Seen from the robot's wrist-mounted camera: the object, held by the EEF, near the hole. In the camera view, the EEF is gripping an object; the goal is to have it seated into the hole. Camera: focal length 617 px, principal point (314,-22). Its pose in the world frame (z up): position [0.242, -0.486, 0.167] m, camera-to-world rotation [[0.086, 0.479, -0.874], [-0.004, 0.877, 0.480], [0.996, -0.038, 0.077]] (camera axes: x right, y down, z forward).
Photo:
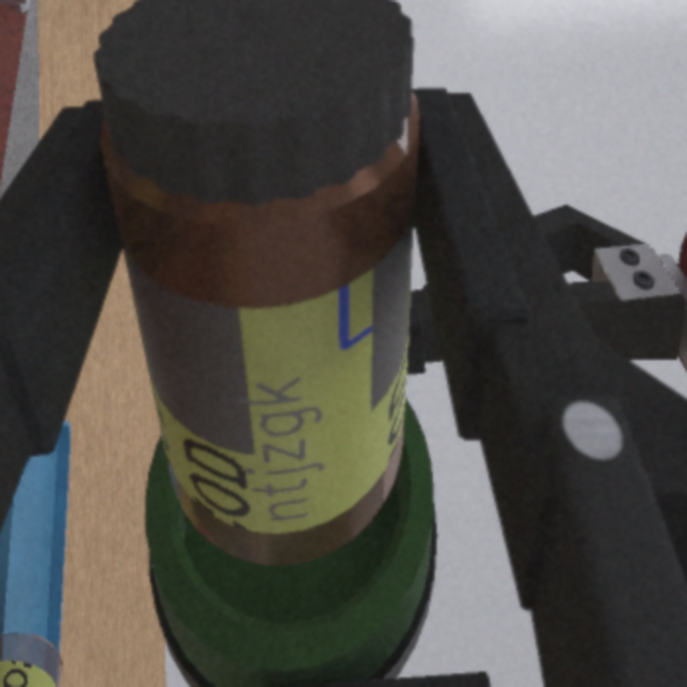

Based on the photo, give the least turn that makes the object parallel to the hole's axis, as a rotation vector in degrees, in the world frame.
[0, 0, 0]
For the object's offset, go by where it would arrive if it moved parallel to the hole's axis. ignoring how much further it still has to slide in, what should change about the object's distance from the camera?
make it farther
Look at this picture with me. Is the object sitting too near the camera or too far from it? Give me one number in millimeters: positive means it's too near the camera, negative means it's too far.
+4.1 mm
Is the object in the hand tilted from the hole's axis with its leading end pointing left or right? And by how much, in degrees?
0.3° left
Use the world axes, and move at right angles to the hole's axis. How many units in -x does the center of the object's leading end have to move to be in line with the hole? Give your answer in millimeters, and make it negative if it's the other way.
+4.1
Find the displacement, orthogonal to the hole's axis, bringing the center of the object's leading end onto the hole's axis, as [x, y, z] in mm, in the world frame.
[-4.1, 0.4, -0.1]
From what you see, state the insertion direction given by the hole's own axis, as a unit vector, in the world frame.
[0.09, 1.00, 0.03]
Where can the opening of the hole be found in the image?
(289,467)
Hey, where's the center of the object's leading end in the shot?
(286,423)
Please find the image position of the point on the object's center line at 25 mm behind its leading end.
(280,342)
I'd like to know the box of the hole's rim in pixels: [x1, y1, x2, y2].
[177, 360, 402, 616]
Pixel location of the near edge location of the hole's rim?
(302,615)
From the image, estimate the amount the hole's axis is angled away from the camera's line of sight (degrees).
28.1
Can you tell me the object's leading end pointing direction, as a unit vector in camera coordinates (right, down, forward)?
[0.03, 0.91, 0.41]
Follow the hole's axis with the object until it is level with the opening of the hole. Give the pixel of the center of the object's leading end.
(291,488)
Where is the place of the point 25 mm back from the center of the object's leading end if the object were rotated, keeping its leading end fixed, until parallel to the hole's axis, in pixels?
(279,341)
